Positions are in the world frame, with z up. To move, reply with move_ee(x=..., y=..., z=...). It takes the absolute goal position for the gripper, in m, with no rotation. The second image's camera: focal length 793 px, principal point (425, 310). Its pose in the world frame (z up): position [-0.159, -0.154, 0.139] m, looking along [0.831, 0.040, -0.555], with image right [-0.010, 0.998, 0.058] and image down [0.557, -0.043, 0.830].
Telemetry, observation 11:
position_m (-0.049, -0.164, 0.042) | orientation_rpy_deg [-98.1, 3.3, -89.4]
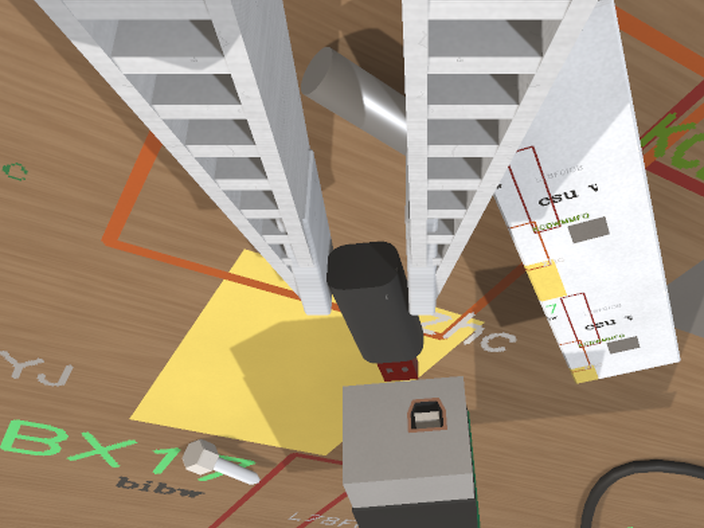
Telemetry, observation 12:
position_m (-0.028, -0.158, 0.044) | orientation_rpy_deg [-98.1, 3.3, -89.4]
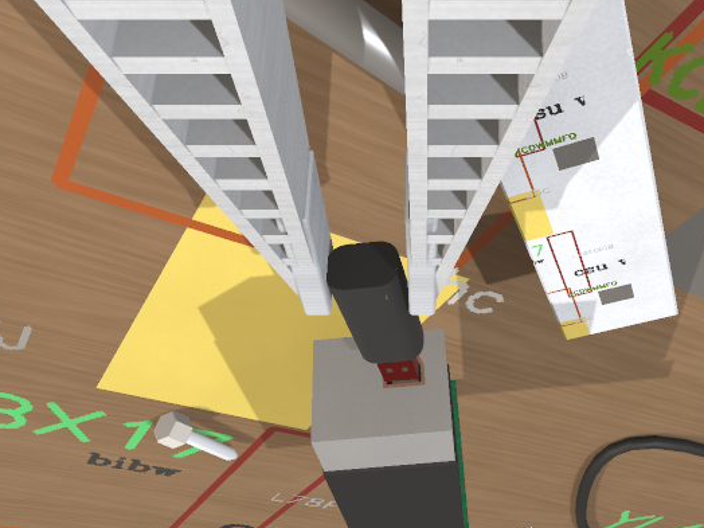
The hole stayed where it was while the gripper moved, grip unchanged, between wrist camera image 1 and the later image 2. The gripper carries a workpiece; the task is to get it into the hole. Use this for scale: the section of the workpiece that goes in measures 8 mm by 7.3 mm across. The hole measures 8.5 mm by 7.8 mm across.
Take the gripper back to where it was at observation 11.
move_ee(x=-0.049, y=-0.164, z=0.042)

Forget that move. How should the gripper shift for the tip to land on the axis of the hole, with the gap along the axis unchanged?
move_ee(x=-0.028, y=-0.158, z=0.041)

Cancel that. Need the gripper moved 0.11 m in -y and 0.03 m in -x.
move_ee(x=-0.058, y=-0.268, z=0.044)
